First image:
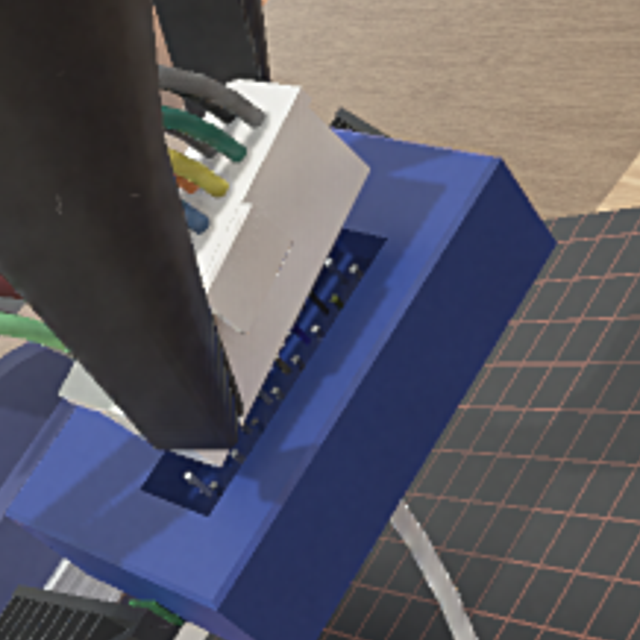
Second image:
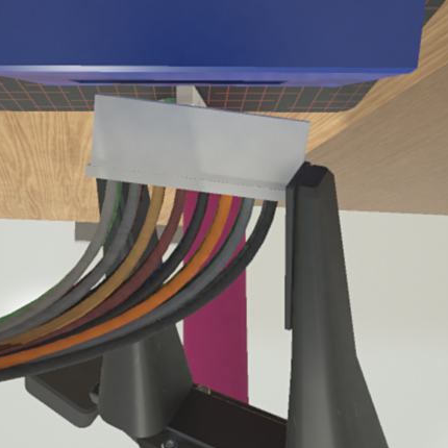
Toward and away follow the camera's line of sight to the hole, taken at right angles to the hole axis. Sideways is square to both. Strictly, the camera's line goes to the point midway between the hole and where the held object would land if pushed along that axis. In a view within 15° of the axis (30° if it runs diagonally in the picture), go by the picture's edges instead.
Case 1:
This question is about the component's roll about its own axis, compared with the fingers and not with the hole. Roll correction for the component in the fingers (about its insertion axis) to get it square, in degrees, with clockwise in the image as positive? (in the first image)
-27°
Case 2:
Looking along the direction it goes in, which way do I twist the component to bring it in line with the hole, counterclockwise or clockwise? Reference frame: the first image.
Twist it 2° clockwise.
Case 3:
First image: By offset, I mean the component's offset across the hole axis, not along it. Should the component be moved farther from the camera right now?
No
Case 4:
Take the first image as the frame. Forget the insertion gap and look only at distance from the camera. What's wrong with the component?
Too far from the camera.
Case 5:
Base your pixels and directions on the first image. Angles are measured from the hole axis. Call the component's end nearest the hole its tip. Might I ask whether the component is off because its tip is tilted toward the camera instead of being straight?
No
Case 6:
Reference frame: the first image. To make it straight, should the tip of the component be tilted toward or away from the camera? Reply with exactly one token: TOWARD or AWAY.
TOWARD
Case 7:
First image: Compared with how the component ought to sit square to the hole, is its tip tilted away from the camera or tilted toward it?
Away from the camera
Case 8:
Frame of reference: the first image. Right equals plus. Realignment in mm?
-4.0 mm
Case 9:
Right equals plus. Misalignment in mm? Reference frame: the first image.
4.0 mm
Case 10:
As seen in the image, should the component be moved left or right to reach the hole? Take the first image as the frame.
Left
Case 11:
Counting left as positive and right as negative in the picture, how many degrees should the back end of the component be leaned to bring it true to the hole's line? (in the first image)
-6°
